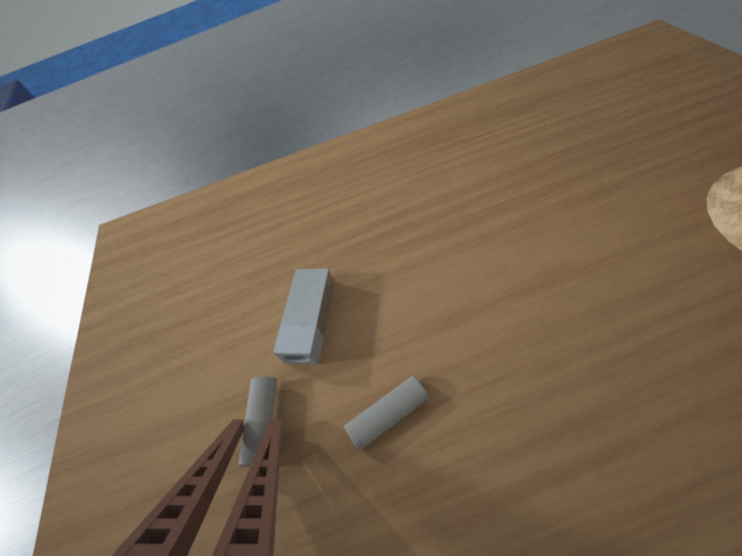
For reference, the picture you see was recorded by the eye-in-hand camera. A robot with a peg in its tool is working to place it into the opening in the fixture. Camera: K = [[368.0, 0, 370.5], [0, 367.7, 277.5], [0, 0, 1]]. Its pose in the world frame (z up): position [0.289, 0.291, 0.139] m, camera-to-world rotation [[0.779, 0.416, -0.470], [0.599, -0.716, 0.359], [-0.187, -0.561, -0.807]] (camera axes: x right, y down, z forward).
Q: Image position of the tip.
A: [264, 378]
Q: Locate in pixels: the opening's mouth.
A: [296, 359]
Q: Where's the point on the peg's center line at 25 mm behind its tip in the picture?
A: [255, 446]
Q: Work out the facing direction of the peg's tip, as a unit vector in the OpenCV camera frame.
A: [-0.04, -0.82, 0.58]
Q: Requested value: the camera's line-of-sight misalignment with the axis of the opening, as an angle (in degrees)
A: 71 degrees
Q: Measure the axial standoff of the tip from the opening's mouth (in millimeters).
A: 8.8 mm
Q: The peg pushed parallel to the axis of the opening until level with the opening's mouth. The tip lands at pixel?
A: [269, 358]
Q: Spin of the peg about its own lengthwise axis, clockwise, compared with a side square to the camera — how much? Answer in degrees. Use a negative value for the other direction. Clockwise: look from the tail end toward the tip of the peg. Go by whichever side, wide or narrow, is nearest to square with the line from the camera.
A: -17
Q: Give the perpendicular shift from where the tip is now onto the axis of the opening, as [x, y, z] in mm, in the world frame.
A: [10.0, 6.0, 0.0]
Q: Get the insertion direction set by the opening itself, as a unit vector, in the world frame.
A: [-0.52, 0.86, 0.00]
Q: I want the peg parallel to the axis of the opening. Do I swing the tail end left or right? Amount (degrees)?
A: left, 8 degrees
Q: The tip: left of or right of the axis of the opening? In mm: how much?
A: left, 10.4 mm
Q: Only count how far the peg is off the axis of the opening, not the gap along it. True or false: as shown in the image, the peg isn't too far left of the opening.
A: False
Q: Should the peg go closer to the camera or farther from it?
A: Closer
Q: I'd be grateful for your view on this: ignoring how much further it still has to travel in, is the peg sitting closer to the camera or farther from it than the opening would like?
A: farther
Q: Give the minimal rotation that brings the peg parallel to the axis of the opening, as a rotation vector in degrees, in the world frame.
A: [0, 0, -9]
